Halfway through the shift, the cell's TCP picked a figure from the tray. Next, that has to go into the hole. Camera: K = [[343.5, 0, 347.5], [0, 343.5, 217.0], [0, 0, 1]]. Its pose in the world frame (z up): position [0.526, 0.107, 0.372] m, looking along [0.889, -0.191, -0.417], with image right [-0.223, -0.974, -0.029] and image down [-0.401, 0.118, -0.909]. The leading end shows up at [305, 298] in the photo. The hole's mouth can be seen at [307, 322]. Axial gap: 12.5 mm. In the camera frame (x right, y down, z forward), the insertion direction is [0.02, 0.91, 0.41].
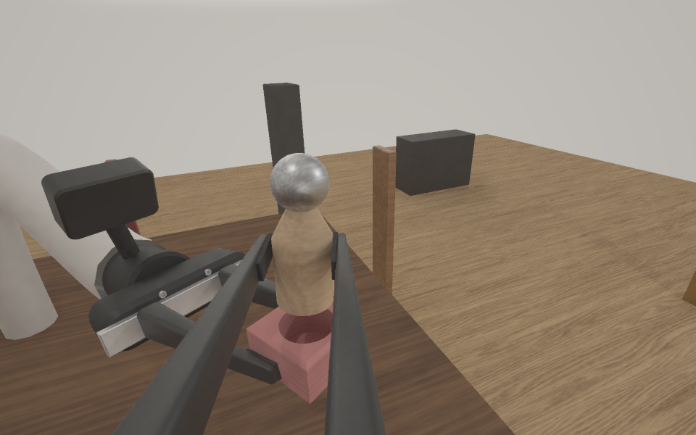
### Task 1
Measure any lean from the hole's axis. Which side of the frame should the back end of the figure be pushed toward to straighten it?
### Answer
Left
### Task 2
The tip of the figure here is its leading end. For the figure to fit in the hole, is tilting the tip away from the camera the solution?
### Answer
Yes
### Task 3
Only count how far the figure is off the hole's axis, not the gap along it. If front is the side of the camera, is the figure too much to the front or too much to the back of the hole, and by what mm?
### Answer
Too much to the back, 2.0 mm.
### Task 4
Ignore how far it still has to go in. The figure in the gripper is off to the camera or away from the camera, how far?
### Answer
Away from the camera, 2.0 mm.
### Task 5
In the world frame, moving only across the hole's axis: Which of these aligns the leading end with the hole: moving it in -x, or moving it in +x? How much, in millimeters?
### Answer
2.0 mm -x
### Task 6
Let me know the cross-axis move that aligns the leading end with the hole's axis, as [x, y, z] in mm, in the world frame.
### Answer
[-2.0, 0.6, 0.0]
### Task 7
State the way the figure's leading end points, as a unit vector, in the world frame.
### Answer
[-0.03, 0.04, -1.00]
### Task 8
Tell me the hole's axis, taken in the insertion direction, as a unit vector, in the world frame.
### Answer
[0.00, 0.00, -1.00]
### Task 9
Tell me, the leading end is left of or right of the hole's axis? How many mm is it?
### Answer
0.5 mm right
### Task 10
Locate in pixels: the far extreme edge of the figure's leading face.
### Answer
[304, 283]
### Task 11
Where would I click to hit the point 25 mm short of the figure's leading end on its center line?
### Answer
[303, 250]
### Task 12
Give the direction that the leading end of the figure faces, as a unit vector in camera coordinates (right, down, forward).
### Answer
[0.00, 0.92, 0.38]
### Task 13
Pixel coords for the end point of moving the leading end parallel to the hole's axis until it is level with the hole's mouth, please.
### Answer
[307, 319]
